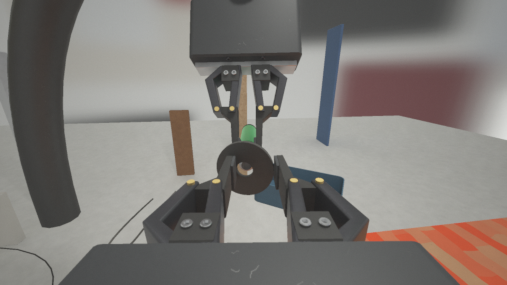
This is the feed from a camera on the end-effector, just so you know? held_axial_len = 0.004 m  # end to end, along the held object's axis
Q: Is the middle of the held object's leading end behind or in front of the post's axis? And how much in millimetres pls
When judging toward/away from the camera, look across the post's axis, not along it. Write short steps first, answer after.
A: Leading end at (245, 167), post at (246, 165)
Gap along the axis ≈ 9.5 mm
Pushed straight on, it lands at (245, 163)
Its miss has a component of 2.2 px toward the viewer
Scale that way ≈ 1.02 px/mm
Offset = 2.2 / 1.02 = 2.2 mm
Final answer: 2.2 mm in front

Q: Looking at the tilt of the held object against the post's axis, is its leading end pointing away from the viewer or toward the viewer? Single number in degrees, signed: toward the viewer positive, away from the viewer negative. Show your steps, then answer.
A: Leading end at (245, 167)
10 mm back along its center line: (242, 173)
If it were straight, that would be at (244, 173)
The difference has a component of 0.2 px away from the viewer
At about 1.12 px/mm, that's 0.2 / 1.12 = 0.2 mm
Its back end leans asin(0.2 / 10) = 1° that way, so its leading end points toward the viewer
Final answer: 1

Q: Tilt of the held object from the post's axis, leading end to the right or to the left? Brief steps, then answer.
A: Leading end at (245, 167)
10 mm back along its center line: (242, 173)
If it were straight, that would be at (244, 173)
The difference has a component of 2.1 px to the left
At about 1.25 px/mm, that's 2.1 / 1.25 = 1.7 mm
Its back end leans asin(1.7 / 10) = 10° that way, so its leading end points to the right
Final answer: right
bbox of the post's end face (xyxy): [241, 160, 251, 170]
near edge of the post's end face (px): (247, 160)
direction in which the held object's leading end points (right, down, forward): [0.17, -0.32, 0.93]
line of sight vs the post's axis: 26 degrees
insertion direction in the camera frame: [0.00, -0.33, 0.95]
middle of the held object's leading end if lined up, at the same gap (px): (246, 170)
